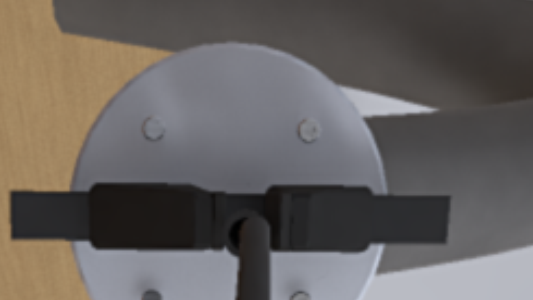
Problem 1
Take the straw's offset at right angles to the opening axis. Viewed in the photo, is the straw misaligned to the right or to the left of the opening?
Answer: Right

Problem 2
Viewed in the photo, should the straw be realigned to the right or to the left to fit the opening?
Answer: Left

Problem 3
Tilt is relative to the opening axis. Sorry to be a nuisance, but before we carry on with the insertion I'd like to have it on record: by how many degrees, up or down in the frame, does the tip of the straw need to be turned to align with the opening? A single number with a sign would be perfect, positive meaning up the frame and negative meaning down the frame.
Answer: -11°

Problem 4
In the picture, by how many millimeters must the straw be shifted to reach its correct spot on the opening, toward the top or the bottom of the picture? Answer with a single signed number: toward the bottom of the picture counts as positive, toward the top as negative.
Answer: +0.6 mm
